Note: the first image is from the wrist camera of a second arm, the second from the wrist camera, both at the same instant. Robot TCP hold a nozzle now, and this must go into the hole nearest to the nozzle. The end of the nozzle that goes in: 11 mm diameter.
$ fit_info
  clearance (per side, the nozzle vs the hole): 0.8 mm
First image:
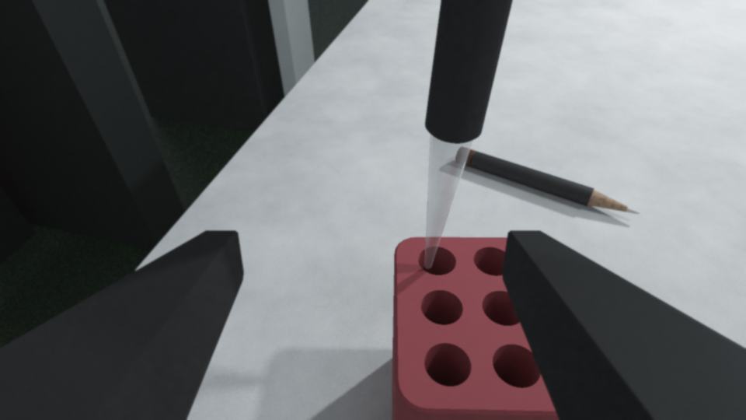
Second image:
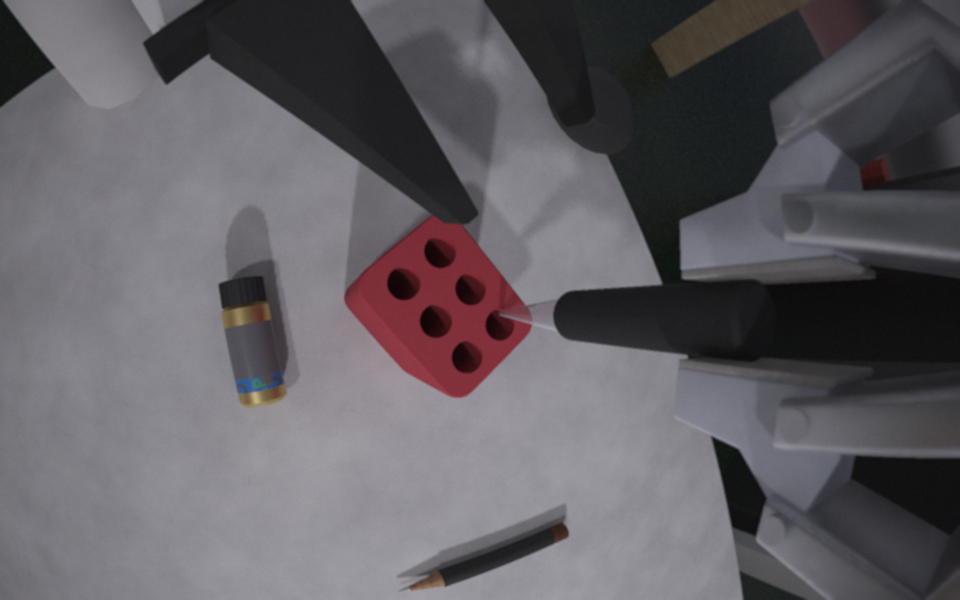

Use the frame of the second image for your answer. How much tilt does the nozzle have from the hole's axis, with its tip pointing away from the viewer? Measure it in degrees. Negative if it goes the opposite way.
2
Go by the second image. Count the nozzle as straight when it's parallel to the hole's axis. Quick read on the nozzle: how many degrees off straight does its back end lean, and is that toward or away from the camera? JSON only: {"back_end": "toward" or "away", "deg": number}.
{"back_end": "toward", "deg": 2}
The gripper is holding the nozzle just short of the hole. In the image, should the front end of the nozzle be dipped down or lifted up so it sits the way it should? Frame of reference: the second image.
down
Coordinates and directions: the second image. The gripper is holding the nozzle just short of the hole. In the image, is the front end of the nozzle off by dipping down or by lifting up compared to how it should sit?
up
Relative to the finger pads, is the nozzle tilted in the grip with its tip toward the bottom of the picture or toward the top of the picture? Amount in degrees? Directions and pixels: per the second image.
0°
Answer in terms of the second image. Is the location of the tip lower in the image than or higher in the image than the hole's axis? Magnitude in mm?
Higher, 4.7 mm
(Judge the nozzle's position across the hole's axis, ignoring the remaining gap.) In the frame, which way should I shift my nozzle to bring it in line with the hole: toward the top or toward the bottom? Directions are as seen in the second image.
bottom
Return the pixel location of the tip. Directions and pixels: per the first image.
[427, 266]
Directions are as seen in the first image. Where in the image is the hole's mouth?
[437, 260]
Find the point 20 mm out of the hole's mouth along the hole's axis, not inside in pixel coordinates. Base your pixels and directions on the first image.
[442, 216]
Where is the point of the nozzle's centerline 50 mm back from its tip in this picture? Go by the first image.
[451, 135]
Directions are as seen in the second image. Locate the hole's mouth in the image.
[500, 324]
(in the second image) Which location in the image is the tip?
[501, 312]
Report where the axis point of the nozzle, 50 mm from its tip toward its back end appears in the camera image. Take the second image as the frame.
[569, 315]
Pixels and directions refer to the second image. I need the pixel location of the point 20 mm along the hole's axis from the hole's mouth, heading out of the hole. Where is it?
[524, 325]
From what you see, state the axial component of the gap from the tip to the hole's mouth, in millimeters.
0.9 mm
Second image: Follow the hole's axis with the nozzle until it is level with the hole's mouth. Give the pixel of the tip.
[500, 312]
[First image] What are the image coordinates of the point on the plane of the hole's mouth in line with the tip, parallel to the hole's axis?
[427, 268]
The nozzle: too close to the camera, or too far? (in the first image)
Too close
